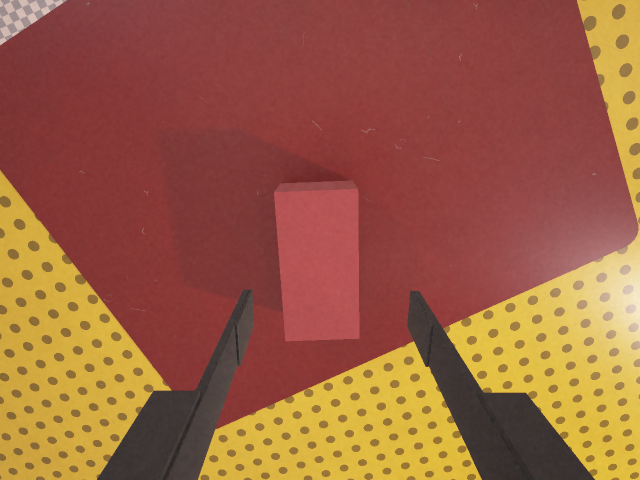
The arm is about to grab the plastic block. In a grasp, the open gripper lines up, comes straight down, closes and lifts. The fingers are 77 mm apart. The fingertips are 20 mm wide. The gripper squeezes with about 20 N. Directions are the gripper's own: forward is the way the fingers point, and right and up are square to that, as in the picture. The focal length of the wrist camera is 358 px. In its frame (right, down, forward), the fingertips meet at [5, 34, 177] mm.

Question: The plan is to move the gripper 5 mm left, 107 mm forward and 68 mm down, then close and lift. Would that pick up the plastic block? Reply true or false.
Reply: true

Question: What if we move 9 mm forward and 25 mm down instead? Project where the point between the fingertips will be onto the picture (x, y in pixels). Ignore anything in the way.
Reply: [329, 341]

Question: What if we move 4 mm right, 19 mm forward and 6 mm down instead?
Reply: [337, 300]

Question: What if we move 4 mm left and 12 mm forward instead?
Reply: [321, 297]

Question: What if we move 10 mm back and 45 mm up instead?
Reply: [334, 224]
